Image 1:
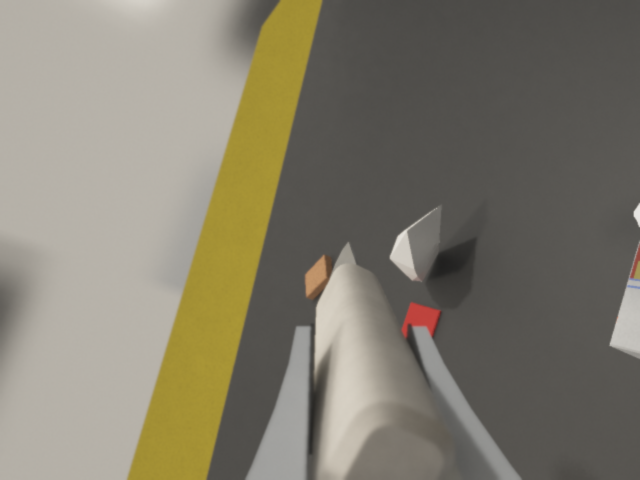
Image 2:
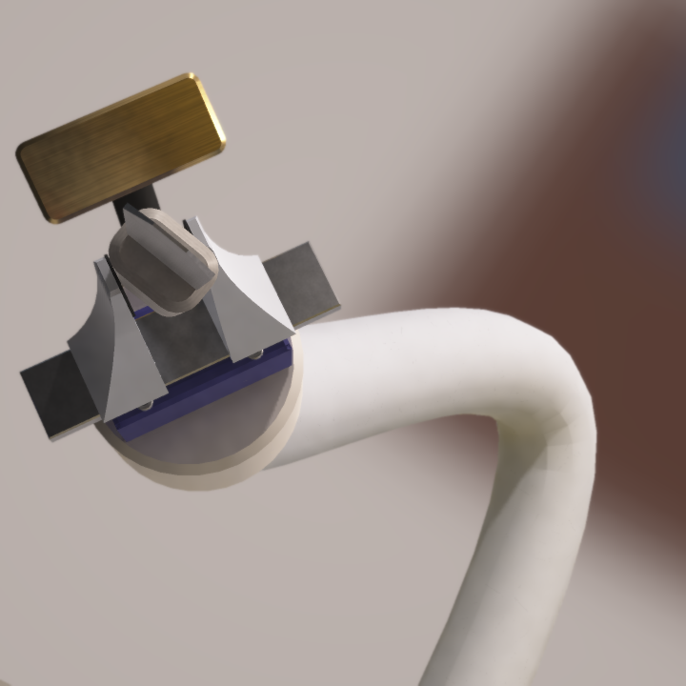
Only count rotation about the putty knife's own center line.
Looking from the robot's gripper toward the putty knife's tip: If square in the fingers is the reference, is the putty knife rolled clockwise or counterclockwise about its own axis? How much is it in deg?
clockwise, 26°

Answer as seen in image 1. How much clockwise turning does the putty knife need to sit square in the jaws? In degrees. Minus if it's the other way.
-26

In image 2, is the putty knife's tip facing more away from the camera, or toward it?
toward
